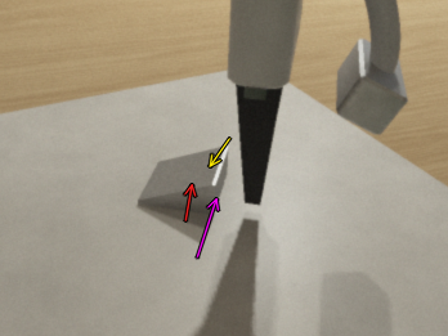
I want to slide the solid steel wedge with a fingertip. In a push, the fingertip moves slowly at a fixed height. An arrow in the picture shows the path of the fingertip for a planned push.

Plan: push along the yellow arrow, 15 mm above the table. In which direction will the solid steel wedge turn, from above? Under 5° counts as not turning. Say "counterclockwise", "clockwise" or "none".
clockwise
